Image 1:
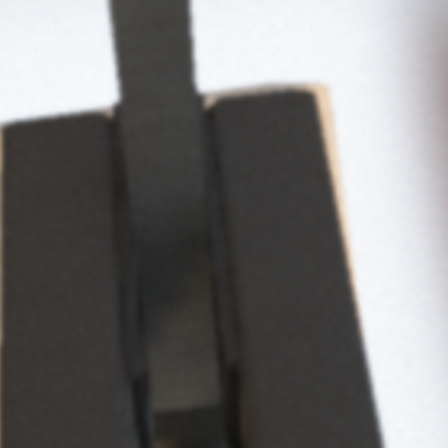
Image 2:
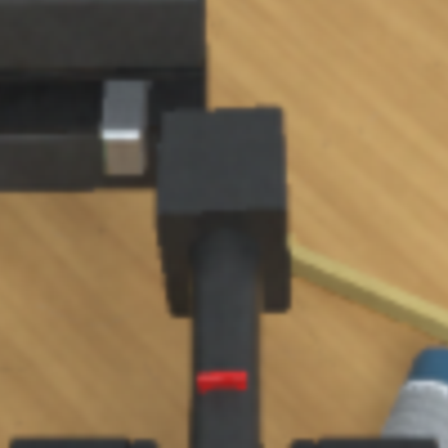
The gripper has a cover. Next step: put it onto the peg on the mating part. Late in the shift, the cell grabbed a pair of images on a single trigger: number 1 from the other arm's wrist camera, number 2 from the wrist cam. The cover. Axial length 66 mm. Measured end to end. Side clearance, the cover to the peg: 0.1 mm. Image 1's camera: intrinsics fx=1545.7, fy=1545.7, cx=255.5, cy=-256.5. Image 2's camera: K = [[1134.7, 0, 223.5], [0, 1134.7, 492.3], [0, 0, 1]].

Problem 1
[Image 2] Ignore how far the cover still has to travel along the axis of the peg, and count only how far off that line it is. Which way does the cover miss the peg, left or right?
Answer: right
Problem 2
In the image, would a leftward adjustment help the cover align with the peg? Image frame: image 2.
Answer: Yes
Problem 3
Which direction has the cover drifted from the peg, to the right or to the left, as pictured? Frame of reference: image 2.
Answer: It has drifted to the right.
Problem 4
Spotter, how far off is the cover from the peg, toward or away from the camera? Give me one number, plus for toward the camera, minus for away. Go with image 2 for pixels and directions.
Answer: +1.1 mm
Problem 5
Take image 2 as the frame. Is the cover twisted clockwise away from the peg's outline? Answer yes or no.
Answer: No
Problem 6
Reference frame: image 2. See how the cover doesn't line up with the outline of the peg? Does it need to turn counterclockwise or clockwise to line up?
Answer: clockwise
